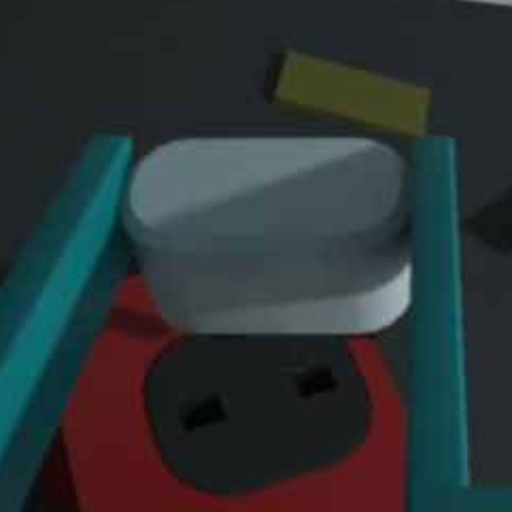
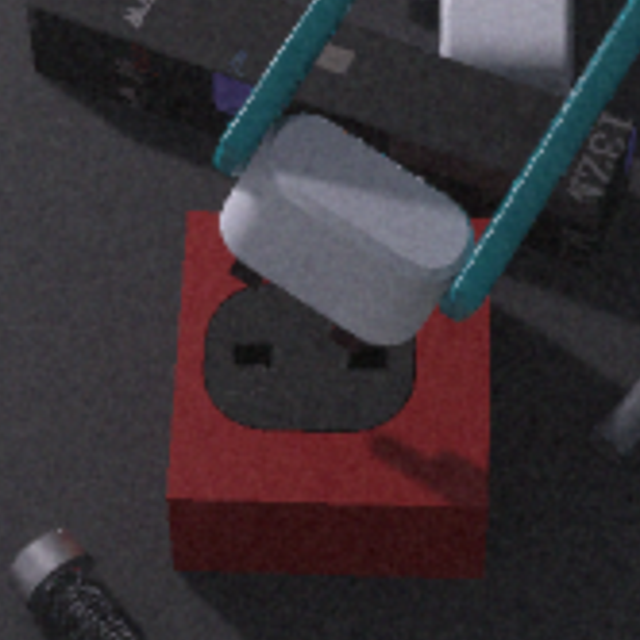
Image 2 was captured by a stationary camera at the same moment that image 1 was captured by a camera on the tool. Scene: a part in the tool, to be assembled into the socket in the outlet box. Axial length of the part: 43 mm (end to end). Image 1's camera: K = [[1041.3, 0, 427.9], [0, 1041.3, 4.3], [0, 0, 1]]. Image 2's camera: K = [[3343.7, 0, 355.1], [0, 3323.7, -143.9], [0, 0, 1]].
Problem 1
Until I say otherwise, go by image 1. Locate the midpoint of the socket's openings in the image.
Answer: [260, 396]
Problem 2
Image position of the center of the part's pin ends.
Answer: [294, 328]
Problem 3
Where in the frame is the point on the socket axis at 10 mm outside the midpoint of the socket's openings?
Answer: [271, 365]
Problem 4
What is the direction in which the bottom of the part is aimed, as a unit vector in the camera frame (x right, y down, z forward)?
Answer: [0.00, 0.70, 0.71]
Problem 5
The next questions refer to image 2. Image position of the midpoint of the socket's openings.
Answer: [310, 356]
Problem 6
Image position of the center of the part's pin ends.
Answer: [295, 307]
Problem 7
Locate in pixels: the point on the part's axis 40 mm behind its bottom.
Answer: [364, 201]
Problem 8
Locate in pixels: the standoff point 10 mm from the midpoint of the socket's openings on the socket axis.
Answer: [309, 329]
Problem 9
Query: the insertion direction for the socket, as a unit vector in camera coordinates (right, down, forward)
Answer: [0.00, 0.62, 0.79]
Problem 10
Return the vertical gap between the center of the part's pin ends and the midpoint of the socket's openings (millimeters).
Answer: 19 mm
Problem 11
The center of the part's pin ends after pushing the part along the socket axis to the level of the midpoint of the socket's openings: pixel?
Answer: [297, 358]
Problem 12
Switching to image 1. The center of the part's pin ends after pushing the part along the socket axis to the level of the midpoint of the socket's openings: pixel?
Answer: [271, 389]
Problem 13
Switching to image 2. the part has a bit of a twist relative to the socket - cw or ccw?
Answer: cw
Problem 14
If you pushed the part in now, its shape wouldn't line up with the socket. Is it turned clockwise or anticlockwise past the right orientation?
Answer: It's turned clockwise past it.
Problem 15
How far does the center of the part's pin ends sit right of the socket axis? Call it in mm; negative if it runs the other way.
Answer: -3
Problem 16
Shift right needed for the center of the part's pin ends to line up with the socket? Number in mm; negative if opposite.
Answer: +3
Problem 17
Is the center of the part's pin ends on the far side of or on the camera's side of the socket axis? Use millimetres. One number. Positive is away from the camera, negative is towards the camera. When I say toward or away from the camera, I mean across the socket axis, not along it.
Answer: -1
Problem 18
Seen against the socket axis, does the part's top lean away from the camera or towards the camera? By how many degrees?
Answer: Towards, 1°
